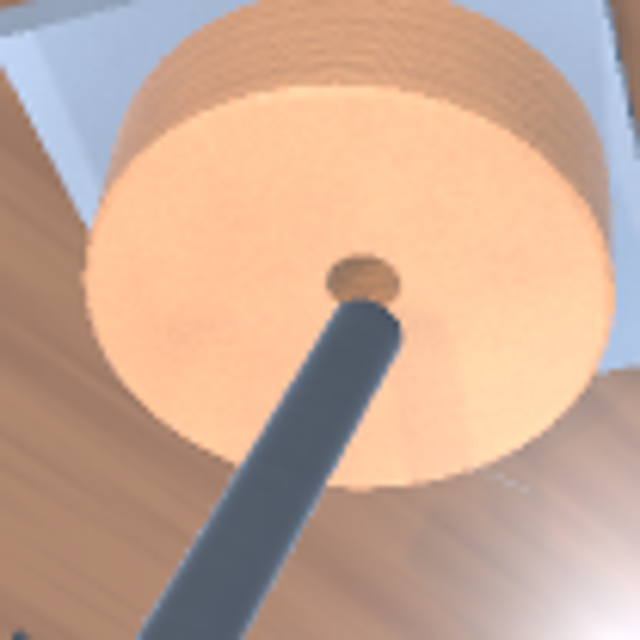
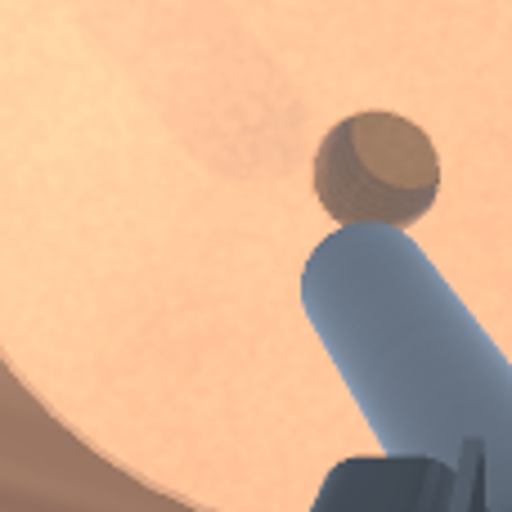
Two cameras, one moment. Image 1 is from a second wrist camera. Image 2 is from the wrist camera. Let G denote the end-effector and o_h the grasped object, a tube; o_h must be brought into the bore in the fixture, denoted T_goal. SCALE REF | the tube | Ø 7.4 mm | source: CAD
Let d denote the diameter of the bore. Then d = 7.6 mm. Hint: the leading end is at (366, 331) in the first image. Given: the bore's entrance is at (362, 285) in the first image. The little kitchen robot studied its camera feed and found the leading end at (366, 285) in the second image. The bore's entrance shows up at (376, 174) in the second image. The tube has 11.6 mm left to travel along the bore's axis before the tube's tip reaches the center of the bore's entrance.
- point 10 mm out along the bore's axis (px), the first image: (355, 351)
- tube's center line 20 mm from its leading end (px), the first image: (296, 453)
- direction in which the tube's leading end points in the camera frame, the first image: [0.37, -0.62, 0.70]
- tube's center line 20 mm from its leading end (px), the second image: (422, 370)
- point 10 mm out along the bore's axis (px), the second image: (351, 206)
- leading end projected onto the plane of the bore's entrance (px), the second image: (393, 244)
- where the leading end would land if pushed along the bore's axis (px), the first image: (374, 253)

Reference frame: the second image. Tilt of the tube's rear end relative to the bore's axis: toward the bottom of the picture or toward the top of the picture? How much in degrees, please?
0.7 degrees down

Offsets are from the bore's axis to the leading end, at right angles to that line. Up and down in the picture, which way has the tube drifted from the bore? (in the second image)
Down

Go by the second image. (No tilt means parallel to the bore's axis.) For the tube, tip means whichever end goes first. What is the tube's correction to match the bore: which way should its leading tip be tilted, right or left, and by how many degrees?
Right, 16.3 degrees

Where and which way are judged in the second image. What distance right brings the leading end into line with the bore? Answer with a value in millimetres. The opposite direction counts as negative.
-1.0

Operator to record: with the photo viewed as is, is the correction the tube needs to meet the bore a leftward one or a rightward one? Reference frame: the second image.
Leftward
